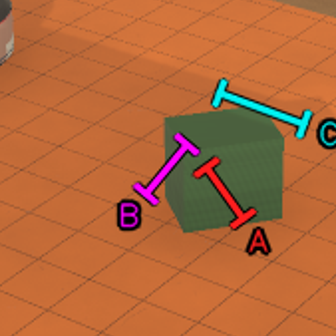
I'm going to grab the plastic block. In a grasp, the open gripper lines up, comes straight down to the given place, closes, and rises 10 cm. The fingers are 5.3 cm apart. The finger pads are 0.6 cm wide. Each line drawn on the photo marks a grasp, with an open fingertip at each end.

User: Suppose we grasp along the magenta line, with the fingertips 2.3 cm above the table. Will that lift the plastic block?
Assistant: No
